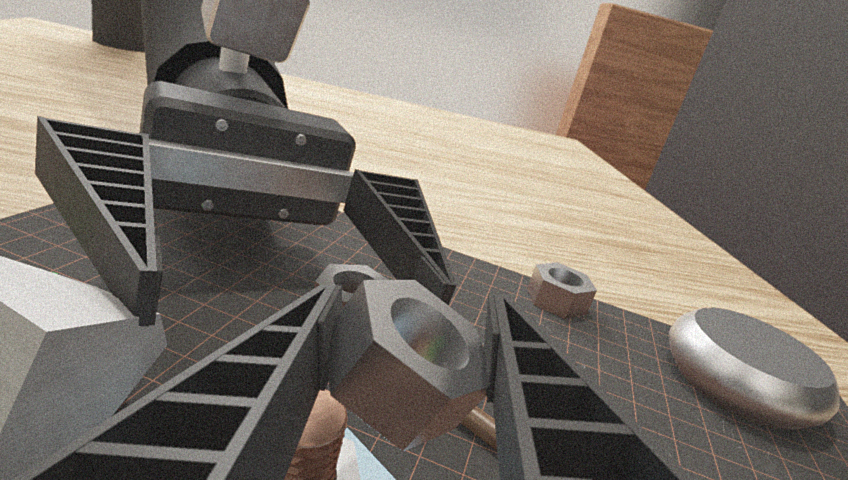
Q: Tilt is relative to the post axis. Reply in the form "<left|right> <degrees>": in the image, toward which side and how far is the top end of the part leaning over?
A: right 21

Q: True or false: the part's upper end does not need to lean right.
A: true

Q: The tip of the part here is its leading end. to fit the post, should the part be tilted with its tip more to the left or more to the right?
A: right

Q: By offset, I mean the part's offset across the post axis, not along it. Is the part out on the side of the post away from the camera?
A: Yes

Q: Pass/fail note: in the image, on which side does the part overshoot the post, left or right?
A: Right
